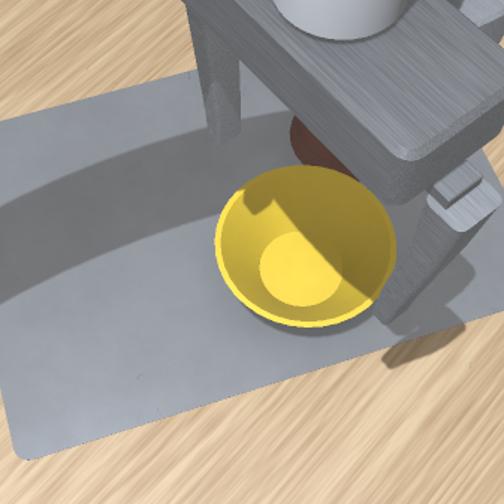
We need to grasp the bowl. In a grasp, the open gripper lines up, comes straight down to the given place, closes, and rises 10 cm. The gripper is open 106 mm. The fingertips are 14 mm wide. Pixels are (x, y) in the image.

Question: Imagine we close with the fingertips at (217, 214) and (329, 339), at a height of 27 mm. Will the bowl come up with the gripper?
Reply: Yes.
